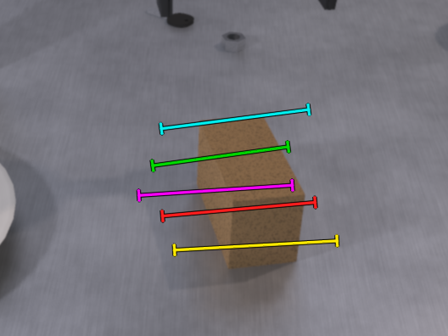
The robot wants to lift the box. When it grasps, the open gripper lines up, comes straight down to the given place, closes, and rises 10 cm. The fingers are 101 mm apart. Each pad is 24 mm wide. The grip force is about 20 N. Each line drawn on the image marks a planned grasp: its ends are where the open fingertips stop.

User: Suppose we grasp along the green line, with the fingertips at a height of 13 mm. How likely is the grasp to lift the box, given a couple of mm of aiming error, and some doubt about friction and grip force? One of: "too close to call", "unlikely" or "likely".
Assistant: unlikely
